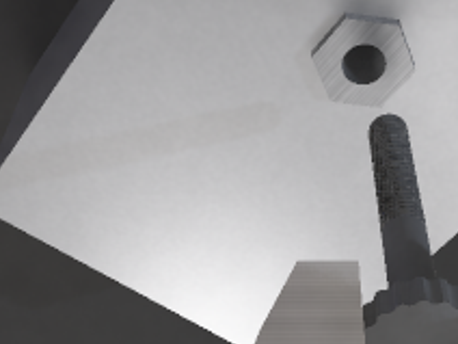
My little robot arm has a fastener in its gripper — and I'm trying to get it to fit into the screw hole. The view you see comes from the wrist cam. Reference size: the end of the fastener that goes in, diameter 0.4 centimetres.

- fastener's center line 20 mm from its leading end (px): (406, 249)
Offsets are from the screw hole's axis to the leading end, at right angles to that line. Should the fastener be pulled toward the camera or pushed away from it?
pulled
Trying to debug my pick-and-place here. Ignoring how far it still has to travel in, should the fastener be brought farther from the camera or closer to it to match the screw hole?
Closer
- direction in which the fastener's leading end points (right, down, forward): [0.00, -0.64, 0.77]
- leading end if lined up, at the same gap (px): (367, 100)
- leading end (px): (387, 130)
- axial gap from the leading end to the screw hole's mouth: 7.0 mm
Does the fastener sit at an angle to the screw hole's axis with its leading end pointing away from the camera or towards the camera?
away
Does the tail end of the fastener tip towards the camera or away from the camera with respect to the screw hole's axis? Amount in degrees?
3° towards
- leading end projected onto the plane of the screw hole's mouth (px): (382, 94)
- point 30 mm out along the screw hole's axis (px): (384, 248)
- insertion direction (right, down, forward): [0.00, -0.68, 0.74]
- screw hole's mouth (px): (363, 64)
